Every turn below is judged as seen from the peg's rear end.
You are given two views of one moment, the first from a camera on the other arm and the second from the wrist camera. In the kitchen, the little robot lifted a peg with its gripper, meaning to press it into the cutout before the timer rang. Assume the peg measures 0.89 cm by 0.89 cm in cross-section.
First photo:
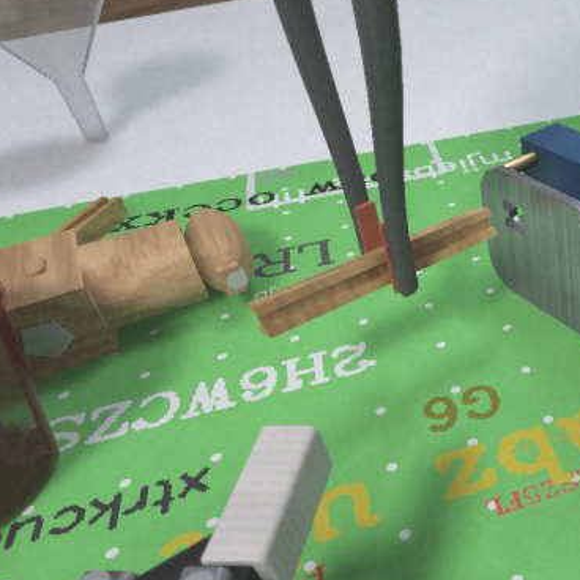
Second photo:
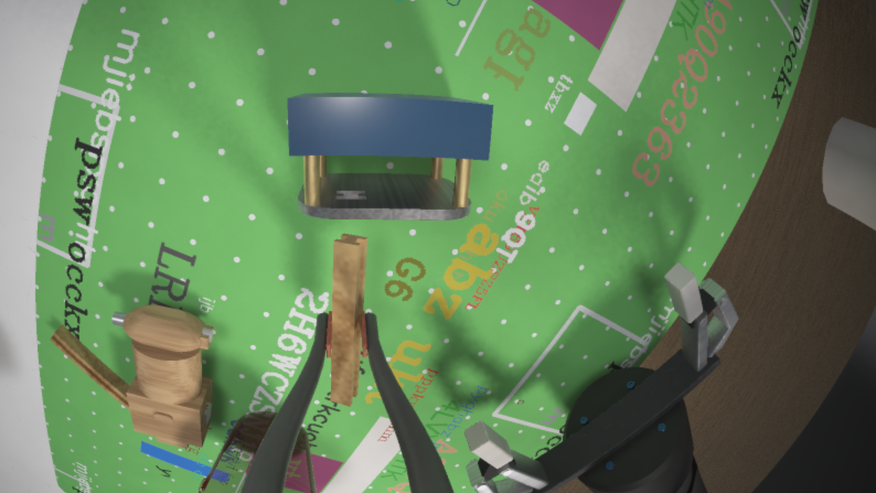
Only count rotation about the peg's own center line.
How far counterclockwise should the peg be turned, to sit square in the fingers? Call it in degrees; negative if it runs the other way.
-22
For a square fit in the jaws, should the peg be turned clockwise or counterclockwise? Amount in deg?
22 degrees clockwise
